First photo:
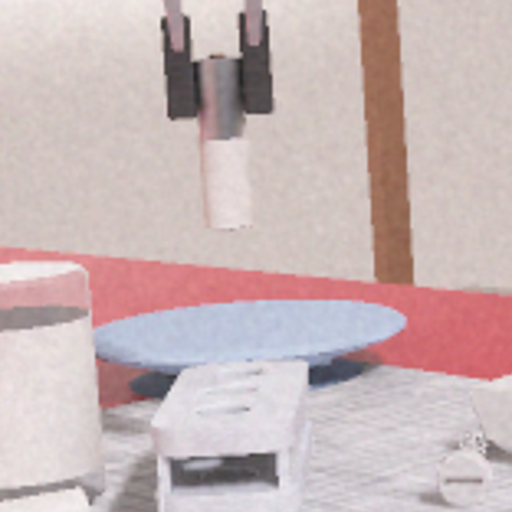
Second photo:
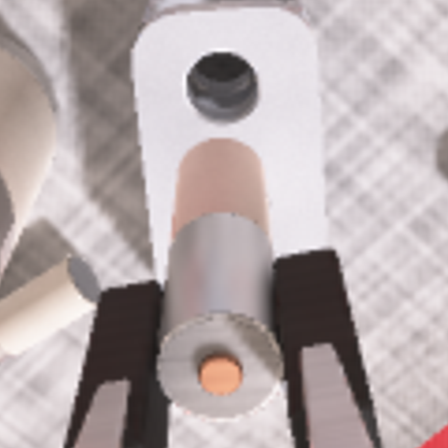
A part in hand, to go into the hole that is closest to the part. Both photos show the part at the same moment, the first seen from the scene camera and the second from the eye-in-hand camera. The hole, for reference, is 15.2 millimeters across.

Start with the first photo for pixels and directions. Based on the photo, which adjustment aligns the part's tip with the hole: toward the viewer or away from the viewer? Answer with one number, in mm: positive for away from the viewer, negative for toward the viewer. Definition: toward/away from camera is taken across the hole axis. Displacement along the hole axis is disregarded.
0
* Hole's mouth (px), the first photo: [239, 371]
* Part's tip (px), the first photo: [228, 227]
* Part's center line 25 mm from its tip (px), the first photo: [222, 143]
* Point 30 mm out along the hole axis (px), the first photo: [232, 273]
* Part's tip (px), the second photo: [221, 177]
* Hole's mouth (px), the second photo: [222, 87]
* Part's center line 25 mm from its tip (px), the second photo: [221, 255]
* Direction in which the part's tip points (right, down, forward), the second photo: [0.00, -0.32, 0.95]
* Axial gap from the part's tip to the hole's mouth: 44 mm
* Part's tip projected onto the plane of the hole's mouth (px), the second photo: [221, 87]
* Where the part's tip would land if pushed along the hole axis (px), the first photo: [239, 371]
